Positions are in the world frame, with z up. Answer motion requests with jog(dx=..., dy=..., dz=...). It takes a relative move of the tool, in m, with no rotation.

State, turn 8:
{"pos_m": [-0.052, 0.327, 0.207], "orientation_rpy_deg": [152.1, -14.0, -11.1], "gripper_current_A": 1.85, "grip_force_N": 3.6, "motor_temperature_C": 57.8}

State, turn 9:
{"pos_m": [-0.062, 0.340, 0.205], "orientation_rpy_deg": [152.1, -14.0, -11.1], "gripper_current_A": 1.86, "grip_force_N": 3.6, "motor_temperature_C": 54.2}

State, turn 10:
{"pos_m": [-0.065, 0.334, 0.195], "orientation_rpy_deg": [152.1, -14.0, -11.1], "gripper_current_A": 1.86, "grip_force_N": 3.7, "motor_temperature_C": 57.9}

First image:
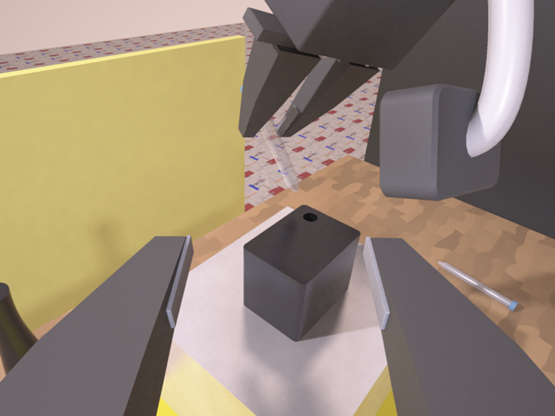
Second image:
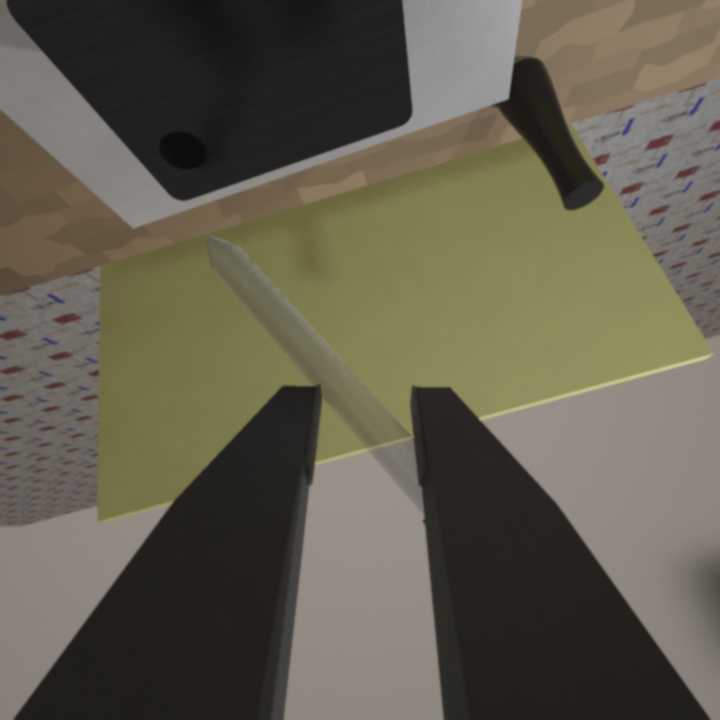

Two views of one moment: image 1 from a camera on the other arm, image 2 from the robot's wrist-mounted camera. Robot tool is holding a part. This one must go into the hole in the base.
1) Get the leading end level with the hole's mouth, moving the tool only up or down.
jog(dx=0.000, dy=0.000, dz=-0.014)
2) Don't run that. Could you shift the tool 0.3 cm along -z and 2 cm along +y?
jog(dx=0.000, dy=0.020, dz=-0.003)
